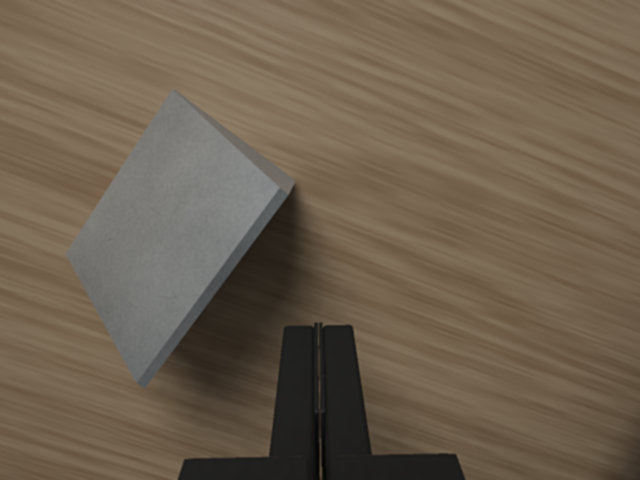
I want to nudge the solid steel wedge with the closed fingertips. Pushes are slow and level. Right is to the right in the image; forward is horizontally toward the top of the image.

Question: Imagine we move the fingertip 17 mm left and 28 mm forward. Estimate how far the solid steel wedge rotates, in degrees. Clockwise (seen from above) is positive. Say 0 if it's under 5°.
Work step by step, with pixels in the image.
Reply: The push goes from (318, 352) to (231, 225).
In the image, it goes mostly up.
The center of mass is at (186, 236). Projected to the push's height, it's at (168, 248).
The push's line passes right of the center of mass.
Pushing up, right of the center of mass, turns it counterclockwise.
Answer: -29
